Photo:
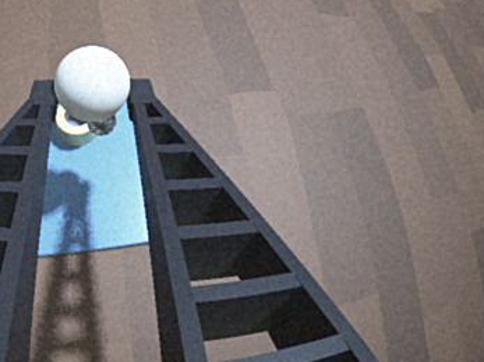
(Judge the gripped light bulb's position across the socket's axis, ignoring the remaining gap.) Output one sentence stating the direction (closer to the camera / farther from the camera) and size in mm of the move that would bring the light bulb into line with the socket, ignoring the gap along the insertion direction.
Move it 20.0 mm farther from the camera.
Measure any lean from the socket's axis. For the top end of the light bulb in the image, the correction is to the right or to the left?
right
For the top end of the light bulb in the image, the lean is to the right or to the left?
left
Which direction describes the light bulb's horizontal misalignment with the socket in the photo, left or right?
Right
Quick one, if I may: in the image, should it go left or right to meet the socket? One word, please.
left
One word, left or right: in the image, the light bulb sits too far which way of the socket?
right
